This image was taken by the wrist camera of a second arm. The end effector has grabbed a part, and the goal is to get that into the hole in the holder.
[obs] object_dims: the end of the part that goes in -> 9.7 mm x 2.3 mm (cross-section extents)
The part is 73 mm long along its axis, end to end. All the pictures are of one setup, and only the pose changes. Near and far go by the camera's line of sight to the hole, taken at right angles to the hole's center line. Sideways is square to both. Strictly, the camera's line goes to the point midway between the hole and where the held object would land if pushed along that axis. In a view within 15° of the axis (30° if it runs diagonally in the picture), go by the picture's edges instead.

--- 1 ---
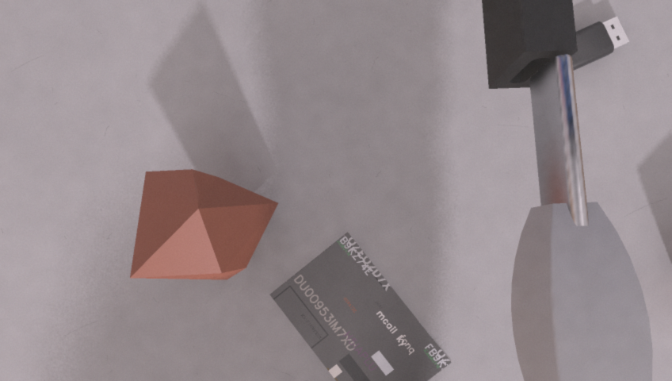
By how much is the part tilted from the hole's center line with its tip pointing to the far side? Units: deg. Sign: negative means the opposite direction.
0

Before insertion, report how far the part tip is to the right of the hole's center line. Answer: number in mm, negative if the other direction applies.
2.7
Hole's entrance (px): [528, 71]
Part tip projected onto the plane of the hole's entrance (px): [548, 60]
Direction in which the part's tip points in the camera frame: [-0.04, -0.99, 0.12]

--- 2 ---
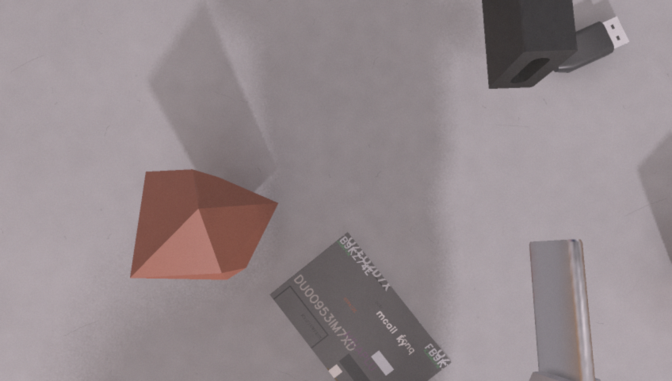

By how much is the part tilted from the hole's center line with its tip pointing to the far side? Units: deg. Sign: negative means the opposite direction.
2

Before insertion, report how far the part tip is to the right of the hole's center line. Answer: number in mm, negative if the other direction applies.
1.4
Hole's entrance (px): [528, 71]
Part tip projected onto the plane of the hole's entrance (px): [539, 78]
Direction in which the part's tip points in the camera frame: [-0.01, -0.99, 0.15]

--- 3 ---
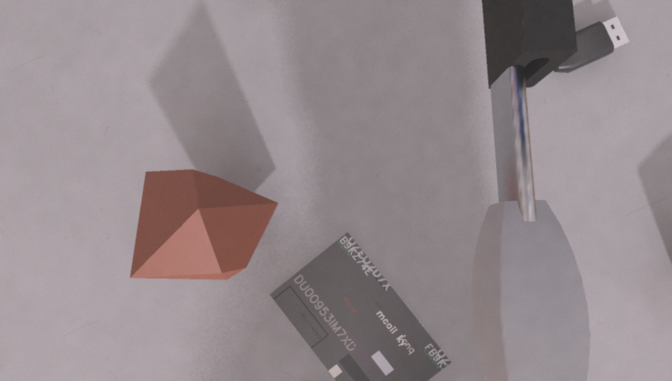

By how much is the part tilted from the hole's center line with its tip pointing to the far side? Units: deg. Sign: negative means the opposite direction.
0

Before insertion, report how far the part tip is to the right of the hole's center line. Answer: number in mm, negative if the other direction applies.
-3.2
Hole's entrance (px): [528, 71]
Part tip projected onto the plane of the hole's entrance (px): [506, 75]
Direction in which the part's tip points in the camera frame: [-0.03, -0.99, 0.12]

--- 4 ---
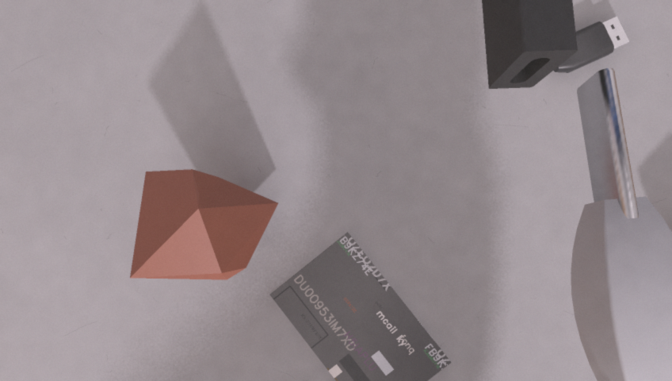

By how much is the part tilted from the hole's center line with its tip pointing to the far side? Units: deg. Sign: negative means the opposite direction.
0

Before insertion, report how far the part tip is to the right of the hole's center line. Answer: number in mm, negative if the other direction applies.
8.8
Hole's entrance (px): [528, 71]
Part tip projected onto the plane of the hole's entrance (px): [594, 77]
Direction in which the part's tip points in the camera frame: [-0.08, -0.99, 0.14]

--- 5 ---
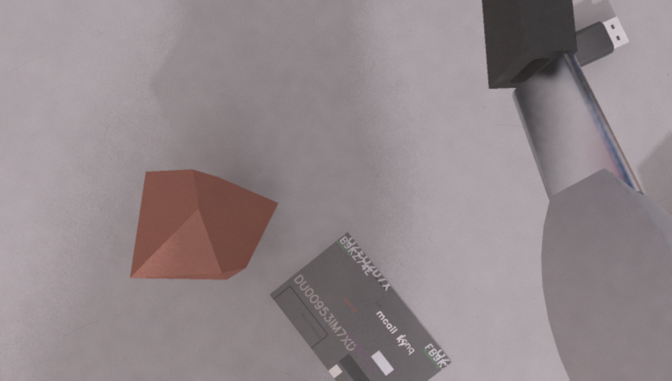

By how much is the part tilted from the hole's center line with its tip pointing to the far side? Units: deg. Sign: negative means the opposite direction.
24

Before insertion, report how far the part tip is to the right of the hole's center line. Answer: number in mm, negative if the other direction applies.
1.6
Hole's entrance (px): [528, 71]
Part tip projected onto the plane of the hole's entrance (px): [540, 60]
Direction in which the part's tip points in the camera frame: [-0.05, -0.83, 0.55]

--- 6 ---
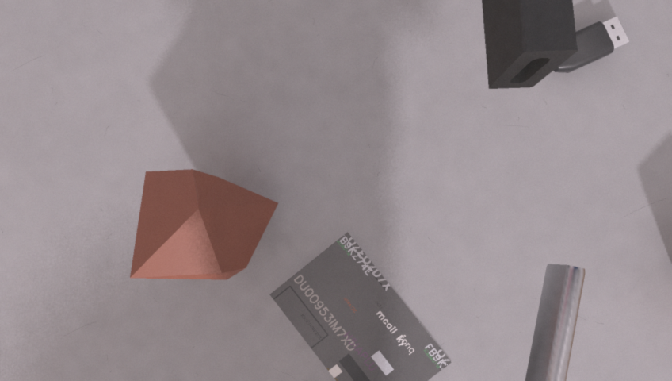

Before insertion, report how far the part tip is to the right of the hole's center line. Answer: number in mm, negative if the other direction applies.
2.4
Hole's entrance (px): [528, 71]
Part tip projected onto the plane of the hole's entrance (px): [545, 59]
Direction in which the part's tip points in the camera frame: [0.23, -0.97, 0.11]

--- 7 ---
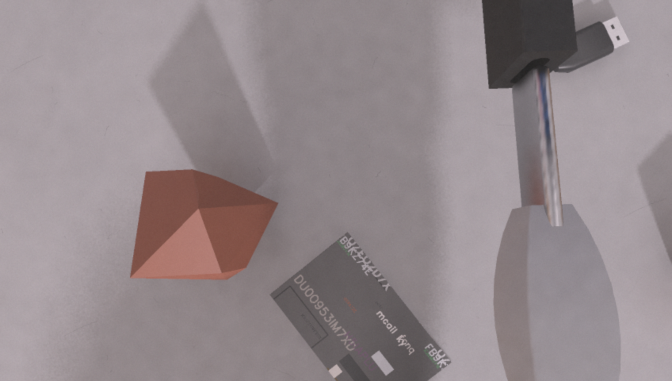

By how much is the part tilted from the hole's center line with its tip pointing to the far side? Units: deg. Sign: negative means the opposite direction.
0

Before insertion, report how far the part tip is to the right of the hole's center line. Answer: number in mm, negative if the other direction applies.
0.0
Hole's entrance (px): [528, 71]
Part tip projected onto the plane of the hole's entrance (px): [528, 71]
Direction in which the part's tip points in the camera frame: [-0.04, -0.99, 0.12]

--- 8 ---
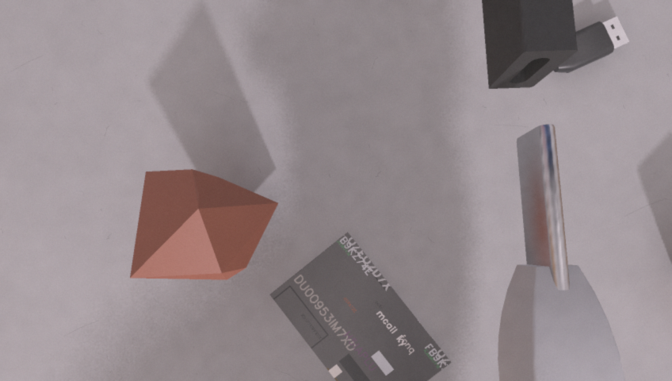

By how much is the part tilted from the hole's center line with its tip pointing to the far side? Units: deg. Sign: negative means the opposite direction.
0

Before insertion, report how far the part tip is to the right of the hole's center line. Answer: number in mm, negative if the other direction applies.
0.0
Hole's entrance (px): [528, 71]
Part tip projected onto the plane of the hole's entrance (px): [528, 71]
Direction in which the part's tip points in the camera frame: [-0.04, -0.99, 0.12]
